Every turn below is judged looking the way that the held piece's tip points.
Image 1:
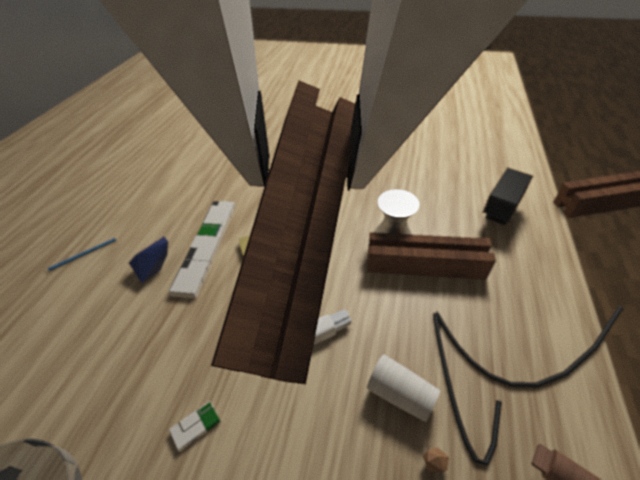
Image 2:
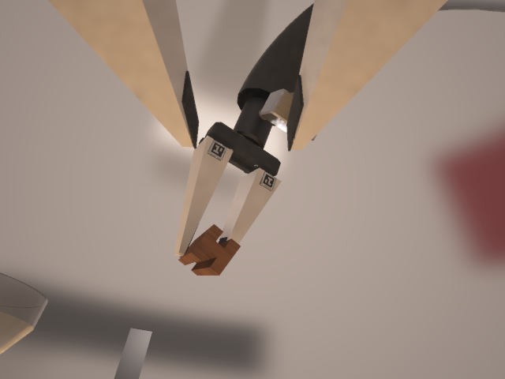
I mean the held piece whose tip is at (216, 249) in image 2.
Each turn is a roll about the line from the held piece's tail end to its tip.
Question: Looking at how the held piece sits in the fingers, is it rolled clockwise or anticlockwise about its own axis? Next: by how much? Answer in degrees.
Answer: anticlockwise, 16.0 deg

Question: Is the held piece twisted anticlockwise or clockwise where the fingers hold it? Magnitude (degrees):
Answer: anticlockwise, 16.0 deg
